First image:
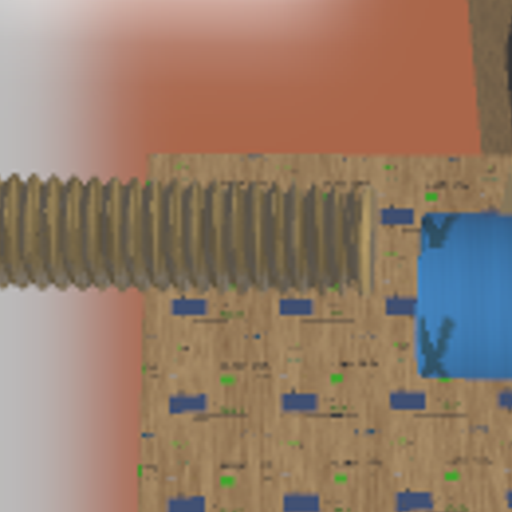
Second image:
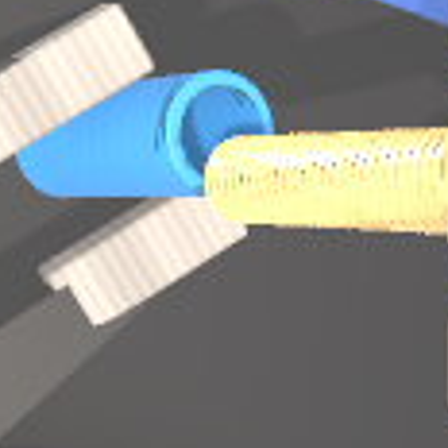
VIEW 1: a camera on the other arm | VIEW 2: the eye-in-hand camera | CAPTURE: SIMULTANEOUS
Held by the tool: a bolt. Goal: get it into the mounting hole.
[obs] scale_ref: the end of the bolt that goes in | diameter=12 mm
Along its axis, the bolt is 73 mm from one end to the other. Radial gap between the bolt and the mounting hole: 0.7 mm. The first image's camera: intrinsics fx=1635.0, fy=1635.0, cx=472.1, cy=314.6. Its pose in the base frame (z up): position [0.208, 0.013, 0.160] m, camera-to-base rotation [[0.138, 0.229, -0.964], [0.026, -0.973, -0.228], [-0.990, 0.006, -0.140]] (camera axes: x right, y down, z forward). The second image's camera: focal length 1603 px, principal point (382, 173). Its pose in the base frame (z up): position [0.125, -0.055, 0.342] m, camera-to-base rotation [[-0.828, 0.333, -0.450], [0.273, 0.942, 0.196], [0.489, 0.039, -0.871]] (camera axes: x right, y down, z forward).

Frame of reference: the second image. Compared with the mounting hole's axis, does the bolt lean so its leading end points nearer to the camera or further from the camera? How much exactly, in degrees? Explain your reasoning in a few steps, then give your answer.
If it were straight, the bolt would be seen about 33° from end-on
It's seen about 31° from end-on
Its back end leans 33 - 31 = 2° nearer to the camera, so its leading end points further from the camera
Answer: 2° further
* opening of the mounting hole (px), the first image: (420, 294)
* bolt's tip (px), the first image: (373, 241)
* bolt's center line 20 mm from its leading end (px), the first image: (176, 236)
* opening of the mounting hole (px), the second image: (222, 133)
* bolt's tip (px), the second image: (240, 179)
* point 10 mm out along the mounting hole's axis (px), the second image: (263, 130)
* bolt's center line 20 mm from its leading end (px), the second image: (325, 180)
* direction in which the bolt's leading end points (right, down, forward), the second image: [-0.59, 0.00, 0.80]
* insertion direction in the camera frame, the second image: [-0.62, 0.02, 0.79]
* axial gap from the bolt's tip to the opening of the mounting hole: 4.8 mm
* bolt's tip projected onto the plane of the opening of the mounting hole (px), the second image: (221, 180)
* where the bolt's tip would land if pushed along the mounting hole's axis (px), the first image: (420, 243)
